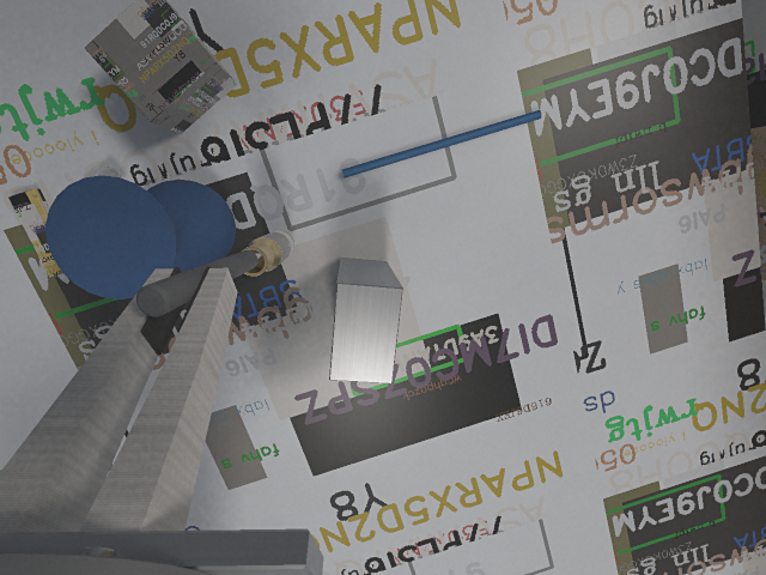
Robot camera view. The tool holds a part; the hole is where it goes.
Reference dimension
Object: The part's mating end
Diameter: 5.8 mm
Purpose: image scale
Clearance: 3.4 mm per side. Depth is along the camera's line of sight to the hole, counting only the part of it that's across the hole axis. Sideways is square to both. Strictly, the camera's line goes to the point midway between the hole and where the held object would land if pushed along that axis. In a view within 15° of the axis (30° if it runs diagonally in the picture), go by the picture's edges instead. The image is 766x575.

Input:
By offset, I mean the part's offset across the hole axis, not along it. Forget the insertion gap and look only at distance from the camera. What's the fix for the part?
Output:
Move it away from the camera.
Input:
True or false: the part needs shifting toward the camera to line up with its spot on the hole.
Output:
False
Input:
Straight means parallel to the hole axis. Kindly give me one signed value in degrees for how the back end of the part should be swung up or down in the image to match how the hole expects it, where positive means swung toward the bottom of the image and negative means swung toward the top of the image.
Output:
+2.4°
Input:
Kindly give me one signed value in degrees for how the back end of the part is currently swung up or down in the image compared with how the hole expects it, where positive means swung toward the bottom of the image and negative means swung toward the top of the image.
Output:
-2.4°
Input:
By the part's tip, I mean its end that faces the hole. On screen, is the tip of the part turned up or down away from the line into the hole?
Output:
down
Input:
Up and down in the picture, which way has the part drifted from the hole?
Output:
Up
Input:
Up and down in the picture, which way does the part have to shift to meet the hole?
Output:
Down
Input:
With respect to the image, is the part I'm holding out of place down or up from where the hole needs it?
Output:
up
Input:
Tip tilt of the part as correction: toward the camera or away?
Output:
As correction, the tip should be tilted 3.9° away from the camera.
